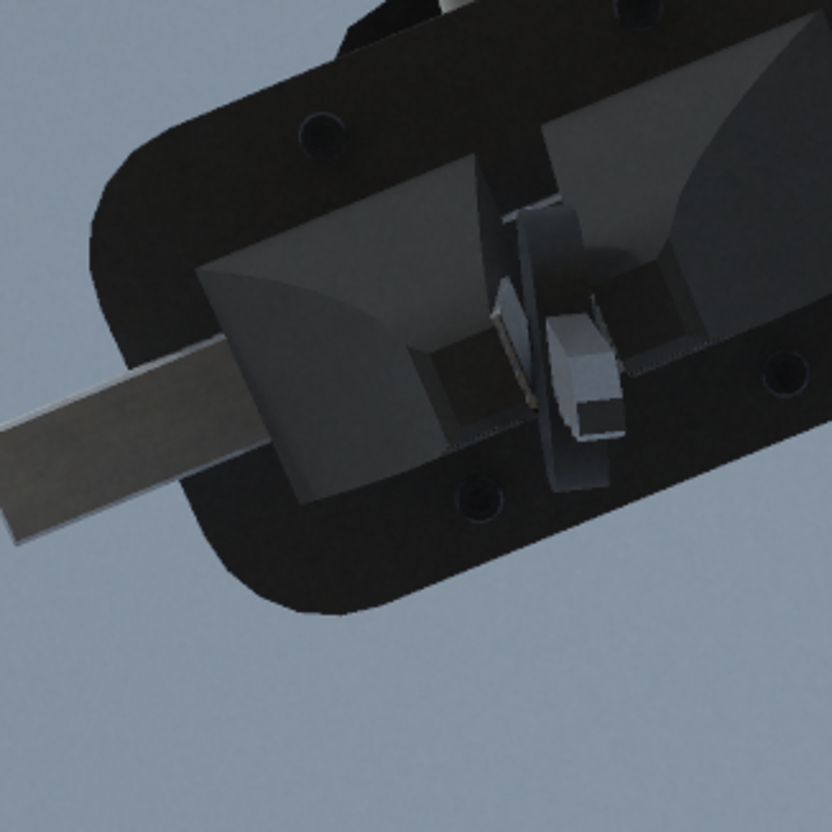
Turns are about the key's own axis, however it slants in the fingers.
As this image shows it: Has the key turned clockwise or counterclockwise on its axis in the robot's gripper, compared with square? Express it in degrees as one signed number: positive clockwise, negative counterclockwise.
+16

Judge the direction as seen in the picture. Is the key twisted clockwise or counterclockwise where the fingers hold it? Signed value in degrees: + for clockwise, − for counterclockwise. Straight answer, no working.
+16
